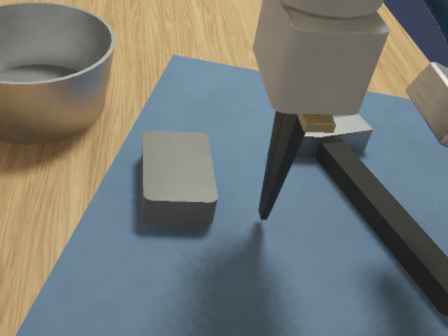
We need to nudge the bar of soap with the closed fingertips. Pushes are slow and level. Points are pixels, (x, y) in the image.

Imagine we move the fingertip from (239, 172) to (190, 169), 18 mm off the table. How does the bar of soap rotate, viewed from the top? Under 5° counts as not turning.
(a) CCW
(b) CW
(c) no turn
c
